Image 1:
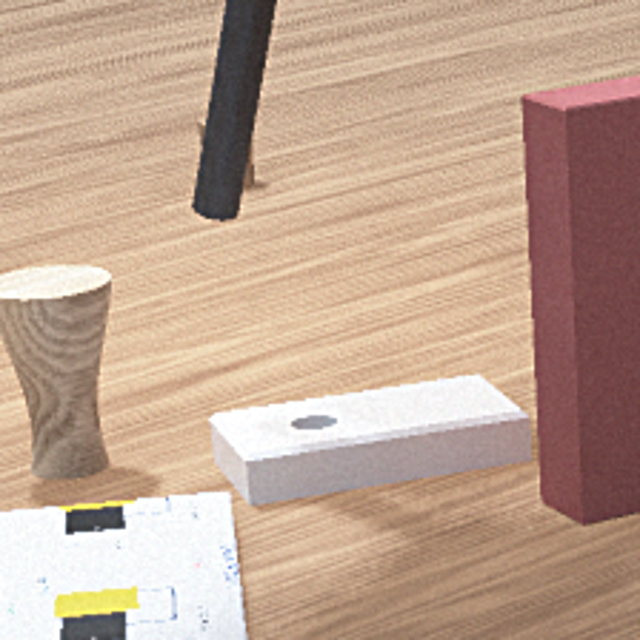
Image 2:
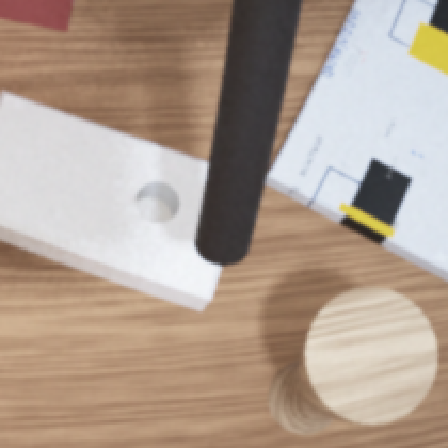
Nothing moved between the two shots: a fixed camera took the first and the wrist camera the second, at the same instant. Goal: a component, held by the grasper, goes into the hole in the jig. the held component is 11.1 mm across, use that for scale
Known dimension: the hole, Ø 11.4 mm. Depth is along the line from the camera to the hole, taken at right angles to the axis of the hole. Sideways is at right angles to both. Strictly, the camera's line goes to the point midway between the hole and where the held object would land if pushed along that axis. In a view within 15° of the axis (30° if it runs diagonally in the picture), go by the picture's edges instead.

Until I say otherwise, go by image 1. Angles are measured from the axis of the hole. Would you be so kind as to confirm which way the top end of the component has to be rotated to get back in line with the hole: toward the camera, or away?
Away
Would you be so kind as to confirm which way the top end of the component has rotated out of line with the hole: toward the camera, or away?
Toward
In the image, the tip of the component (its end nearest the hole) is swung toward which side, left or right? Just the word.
left
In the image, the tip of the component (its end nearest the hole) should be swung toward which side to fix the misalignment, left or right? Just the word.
right
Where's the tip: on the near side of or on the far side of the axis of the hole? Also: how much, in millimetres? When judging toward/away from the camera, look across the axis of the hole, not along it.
far side, 21.3 mm
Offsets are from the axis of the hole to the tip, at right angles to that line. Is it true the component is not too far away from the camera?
No
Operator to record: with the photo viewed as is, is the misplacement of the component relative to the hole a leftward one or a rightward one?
Leftward
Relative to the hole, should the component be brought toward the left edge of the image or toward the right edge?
It should be brought toward the right edge.
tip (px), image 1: (215, 209)
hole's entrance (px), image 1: (313, 422)
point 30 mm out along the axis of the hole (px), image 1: (303, 297)
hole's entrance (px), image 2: (157, 202)
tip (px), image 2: (222, 244)
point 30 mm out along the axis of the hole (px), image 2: (180, 152)
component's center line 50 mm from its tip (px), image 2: (260, 44)
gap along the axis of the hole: 46.9 mm
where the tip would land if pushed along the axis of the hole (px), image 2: (175, 309)
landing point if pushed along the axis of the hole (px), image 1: (234, 402)
